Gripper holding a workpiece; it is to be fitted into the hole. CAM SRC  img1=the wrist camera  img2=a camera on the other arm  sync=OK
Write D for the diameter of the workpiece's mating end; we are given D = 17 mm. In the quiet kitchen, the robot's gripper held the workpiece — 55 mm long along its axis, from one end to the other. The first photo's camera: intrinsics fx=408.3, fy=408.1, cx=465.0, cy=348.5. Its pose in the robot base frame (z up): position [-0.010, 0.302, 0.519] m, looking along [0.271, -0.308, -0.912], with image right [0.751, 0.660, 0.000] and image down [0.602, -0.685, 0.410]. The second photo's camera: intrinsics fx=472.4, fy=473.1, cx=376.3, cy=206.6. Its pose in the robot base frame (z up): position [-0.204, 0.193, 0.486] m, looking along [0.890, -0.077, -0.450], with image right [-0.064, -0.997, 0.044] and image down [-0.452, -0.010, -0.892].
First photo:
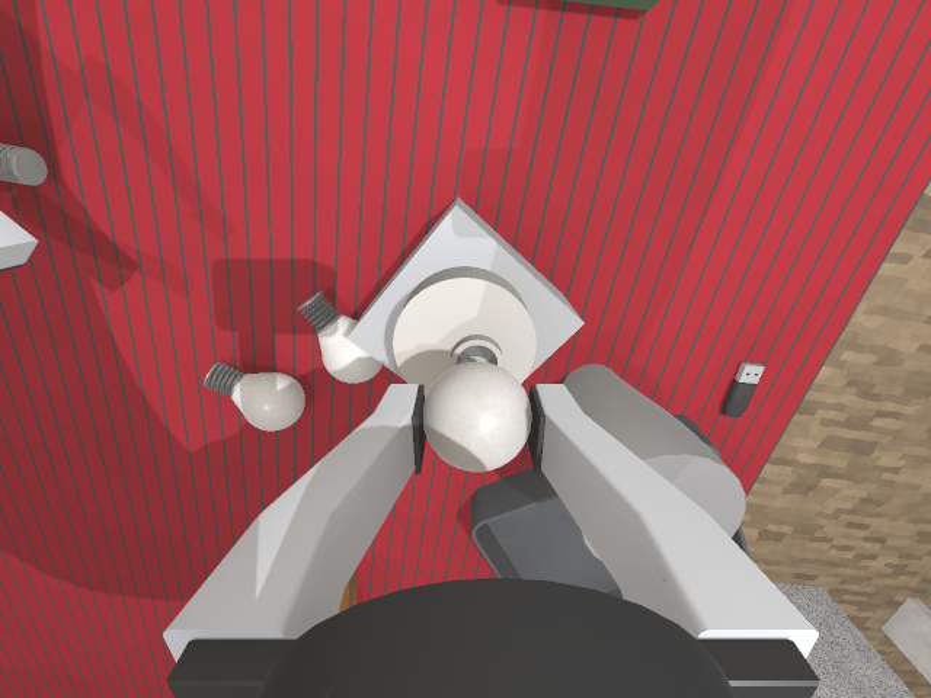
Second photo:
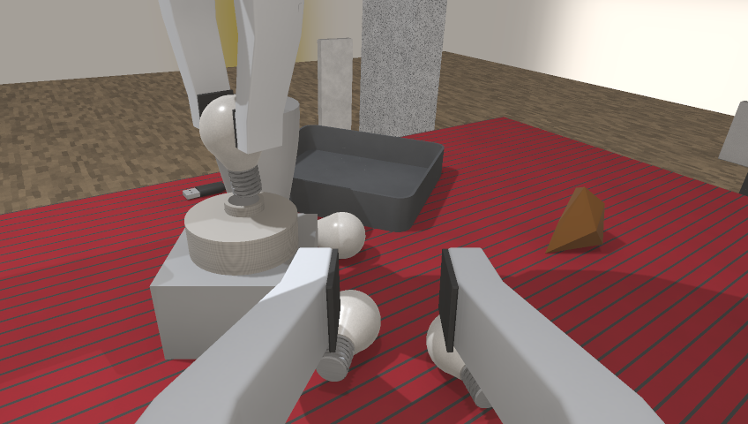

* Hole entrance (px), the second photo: [244, 199]
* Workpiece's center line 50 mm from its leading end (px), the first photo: [478, 434]

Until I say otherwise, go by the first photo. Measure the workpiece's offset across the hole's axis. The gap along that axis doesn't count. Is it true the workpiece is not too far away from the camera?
No

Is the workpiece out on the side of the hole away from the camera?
Yes
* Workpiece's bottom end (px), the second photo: [247, 191]
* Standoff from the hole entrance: 4.9 mm

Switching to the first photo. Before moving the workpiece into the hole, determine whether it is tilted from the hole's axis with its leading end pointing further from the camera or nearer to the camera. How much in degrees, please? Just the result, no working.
Further, 7°

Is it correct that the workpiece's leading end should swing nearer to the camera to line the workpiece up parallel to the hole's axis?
Yes
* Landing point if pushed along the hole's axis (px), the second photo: [248, 198]
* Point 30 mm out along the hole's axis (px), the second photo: [239, 149]
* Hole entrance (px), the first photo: [477, 364]
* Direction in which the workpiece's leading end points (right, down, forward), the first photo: [0.00, -0.30, 0.95]
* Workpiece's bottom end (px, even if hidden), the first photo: [474, 374]
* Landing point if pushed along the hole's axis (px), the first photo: [474, 368]
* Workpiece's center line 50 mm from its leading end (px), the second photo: [229, 106]
